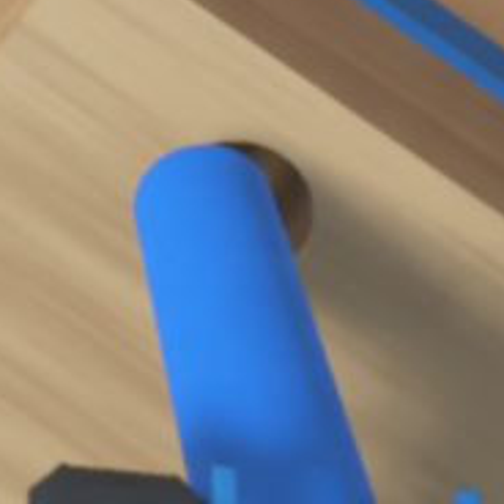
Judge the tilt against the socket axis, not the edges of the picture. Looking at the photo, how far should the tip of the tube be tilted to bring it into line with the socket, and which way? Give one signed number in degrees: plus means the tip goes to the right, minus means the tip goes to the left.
5°
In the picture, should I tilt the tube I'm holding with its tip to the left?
No
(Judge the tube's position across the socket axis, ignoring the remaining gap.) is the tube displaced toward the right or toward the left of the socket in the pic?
toward the left
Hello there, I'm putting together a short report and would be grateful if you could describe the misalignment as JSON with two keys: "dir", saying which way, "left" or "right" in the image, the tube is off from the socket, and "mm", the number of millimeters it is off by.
{"dir": "left", "mm": 2.4}
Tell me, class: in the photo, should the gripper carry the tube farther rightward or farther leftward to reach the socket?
It should carry it farther rightward.
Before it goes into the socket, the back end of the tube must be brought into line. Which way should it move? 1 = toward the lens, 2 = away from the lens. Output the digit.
1
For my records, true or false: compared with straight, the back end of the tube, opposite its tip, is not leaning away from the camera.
False
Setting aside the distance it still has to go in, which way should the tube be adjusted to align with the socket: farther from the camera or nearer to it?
Farther
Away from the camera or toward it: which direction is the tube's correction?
Away from the camera.
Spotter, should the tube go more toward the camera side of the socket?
No
